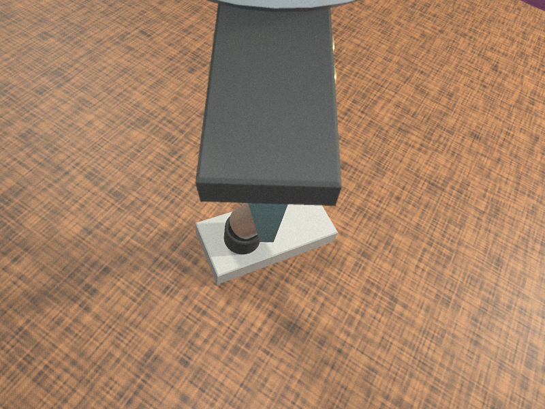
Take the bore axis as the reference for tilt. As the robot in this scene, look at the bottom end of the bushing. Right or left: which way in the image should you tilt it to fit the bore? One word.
right
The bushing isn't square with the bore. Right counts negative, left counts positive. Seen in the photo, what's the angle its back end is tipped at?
-29.9°
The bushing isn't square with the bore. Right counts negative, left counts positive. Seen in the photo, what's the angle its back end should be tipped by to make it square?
29.9°
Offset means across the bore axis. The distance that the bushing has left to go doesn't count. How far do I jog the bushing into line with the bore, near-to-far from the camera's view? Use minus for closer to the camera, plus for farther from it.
+3.2 mm
